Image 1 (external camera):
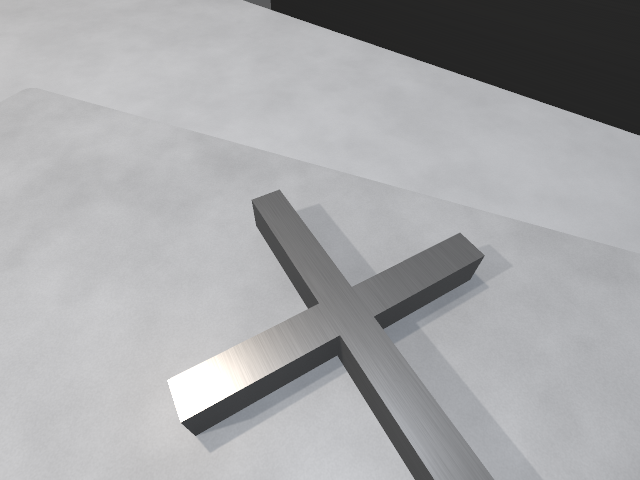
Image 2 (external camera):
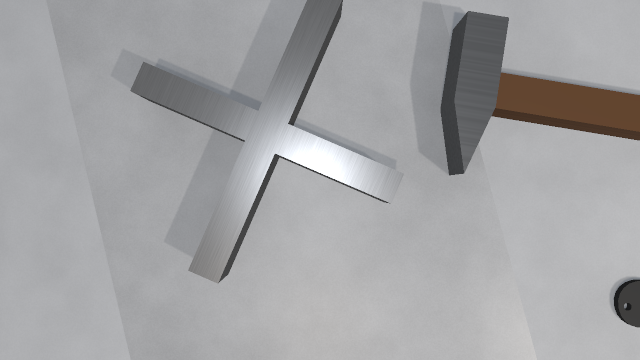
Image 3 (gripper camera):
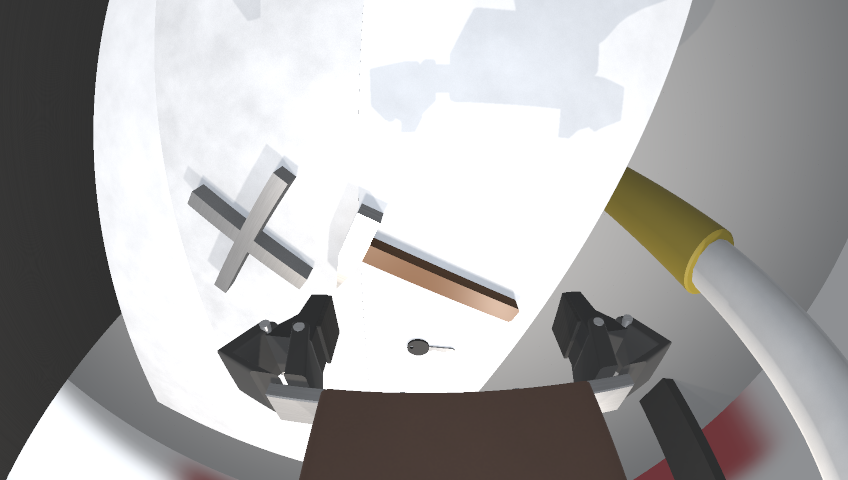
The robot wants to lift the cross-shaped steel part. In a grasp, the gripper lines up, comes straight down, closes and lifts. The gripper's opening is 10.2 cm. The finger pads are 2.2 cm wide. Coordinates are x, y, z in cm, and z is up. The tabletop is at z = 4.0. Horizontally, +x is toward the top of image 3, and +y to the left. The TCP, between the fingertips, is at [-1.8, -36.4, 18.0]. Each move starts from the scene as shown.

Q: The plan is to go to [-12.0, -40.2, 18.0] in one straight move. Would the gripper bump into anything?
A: No.

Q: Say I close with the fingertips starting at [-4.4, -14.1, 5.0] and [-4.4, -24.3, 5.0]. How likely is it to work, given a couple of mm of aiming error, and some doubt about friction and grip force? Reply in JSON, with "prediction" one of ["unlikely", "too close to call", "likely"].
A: {"prediction": "likely"}

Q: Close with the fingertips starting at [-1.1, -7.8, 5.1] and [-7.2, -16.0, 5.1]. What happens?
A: A finger hits the cross-shaped steel part on the way in.

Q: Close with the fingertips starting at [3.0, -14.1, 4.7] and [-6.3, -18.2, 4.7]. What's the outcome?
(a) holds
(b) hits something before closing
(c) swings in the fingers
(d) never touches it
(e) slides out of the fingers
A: b

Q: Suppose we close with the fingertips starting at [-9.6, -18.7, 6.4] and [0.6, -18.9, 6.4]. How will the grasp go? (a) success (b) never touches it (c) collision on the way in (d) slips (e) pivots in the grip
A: b

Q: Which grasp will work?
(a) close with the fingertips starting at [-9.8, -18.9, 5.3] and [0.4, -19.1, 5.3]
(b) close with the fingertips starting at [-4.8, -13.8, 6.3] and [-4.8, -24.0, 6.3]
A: (a)
